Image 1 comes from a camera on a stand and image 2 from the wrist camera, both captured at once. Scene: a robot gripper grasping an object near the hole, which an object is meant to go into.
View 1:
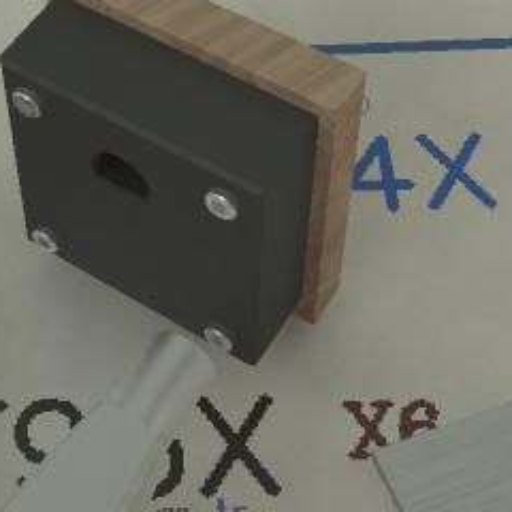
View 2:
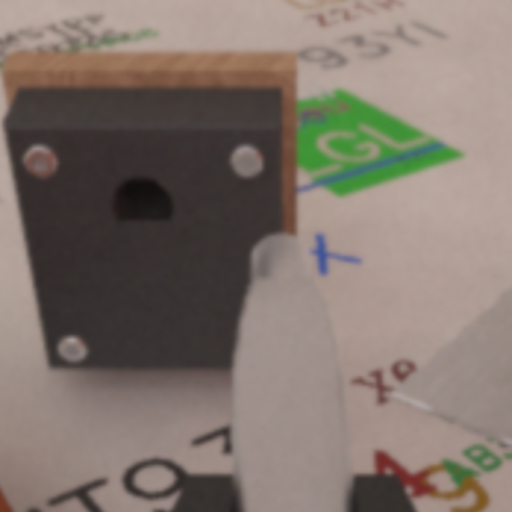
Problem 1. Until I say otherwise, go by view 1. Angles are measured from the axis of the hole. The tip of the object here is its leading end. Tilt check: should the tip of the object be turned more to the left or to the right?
right

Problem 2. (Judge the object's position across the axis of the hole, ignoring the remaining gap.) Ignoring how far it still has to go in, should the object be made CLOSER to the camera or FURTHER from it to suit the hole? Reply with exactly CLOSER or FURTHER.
FURTHER

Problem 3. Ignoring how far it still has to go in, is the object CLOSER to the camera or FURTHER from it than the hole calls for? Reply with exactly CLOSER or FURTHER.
CLOSER

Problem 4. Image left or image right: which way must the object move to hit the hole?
Image left

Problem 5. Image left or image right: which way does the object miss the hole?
Image right
